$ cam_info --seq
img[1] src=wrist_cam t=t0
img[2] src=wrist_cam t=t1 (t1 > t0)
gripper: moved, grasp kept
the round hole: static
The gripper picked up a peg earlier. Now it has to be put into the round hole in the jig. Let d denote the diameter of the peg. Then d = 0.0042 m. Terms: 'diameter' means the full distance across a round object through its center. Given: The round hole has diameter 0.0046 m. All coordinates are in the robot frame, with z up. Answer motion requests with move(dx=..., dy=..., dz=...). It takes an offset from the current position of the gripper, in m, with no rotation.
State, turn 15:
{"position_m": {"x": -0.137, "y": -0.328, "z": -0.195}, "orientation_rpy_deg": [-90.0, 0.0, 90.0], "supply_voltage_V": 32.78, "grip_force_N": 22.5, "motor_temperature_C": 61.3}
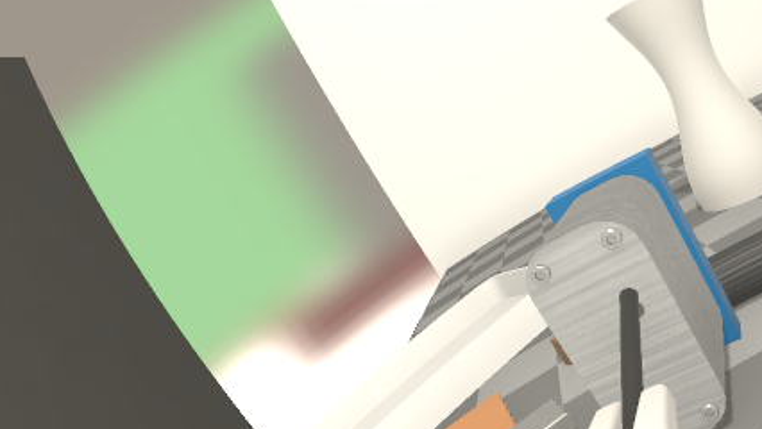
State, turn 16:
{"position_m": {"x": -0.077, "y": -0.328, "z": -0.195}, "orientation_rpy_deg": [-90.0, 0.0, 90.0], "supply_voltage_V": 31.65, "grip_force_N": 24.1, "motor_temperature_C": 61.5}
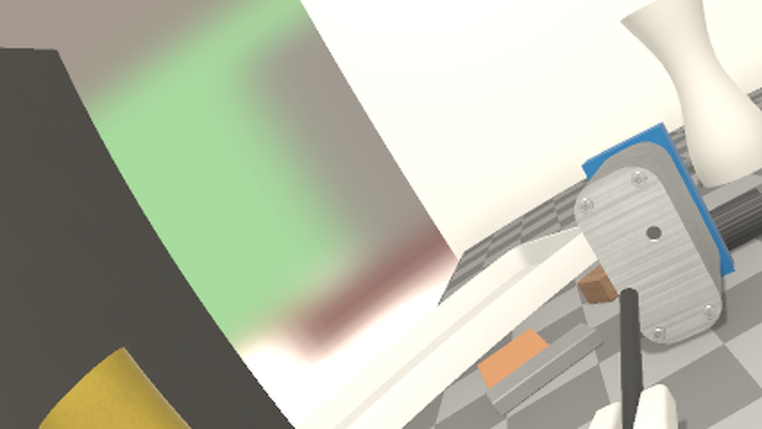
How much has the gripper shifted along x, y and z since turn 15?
{"x": 0.060, "y": 0.000, "z": 0.000}
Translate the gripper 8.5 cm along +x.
move(dx=0.085, dy=0.000, dz=0.000)
